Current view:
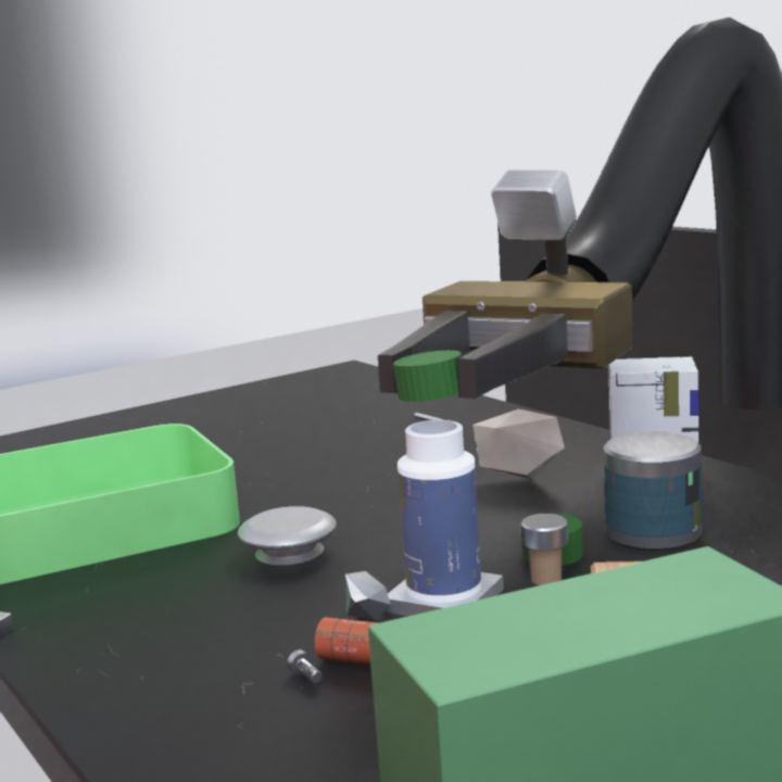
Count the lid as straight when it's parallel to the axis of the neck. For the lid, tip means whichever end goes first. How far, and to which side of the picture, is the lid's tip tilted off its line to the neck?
5.1° to the right

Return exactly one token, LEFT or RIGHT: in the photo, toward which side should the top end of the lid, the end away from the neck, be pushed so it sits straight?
RIGHT

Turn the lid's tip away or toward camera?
away
